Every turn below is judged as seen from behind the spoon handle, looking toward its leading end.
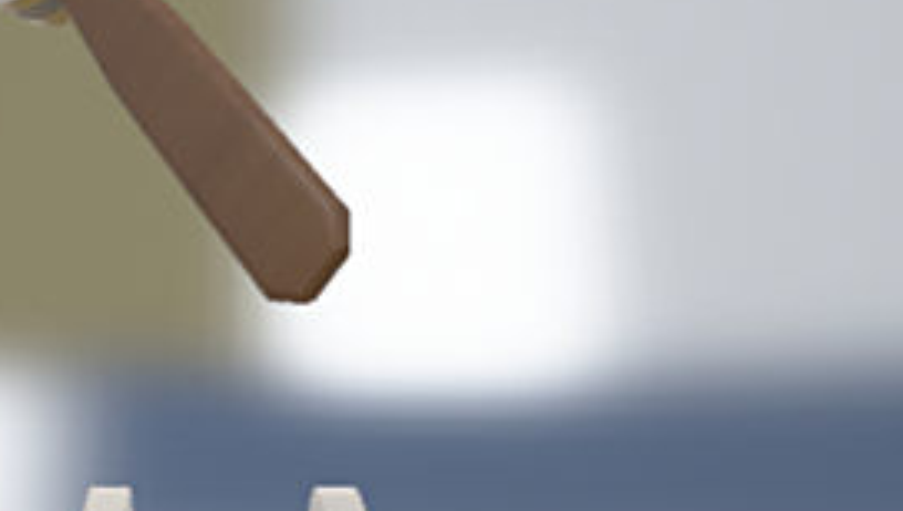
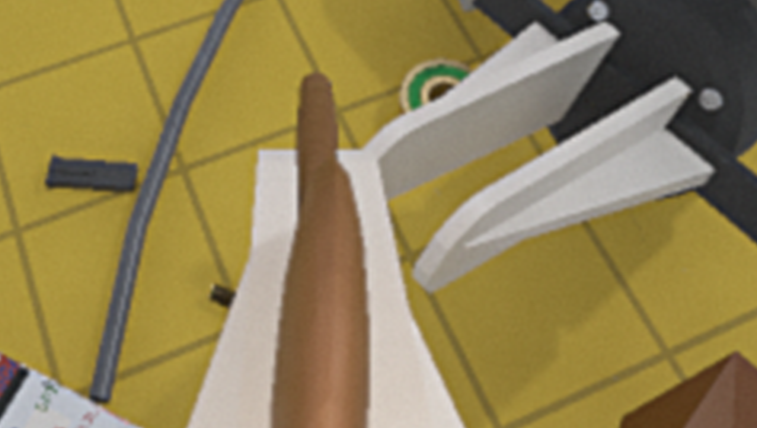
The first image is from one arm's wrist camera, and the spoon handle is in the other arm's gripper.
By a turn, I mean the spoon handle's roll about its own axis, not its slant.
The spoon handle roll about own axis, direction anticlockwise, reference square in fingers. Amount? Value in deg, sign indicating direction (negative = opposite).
-4.5
